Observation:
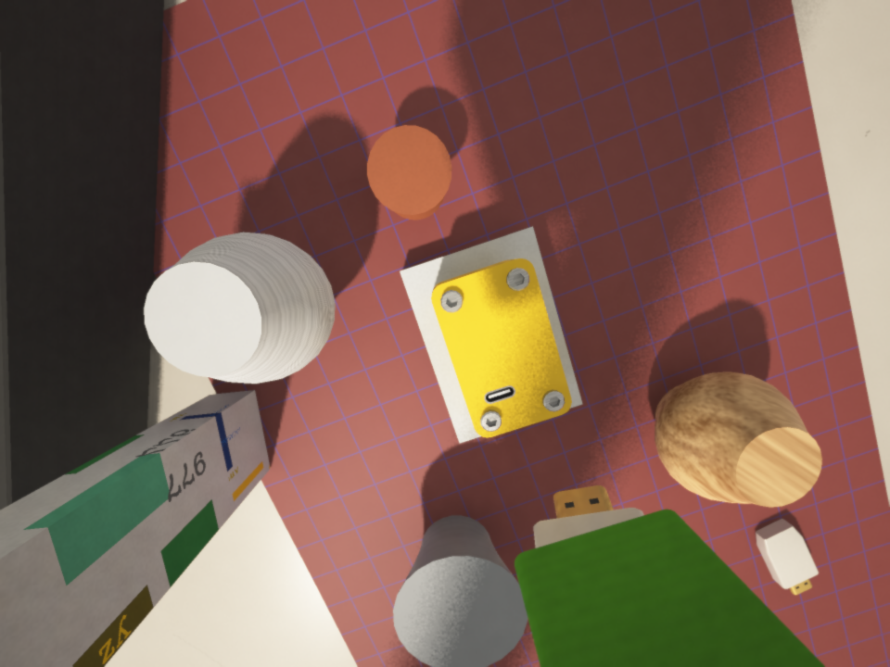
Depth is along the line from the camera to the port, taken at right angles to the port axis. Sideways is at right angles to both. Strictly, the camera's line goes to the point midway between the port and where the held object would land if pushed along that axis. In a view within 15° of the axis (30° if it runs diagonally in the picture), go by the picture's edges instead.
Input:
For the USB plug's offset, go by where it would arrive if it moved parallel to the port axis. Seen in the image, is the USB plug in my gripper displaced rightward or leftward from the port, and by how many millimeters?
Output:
Rightward, 4.5 mm
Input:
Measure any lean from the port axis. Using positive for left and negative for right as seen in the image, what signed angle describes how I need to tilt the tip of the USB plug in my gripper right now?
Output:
12°
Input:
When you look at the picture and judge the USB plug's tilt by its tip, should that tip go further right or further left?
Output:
The tip should go further left.
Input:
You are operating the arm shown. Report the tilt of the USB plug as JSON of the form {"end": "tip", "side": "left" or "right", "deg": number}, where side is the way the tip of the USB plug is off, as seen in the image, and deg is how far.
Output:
{"end": "tip", "side": "right", "deg": 12}
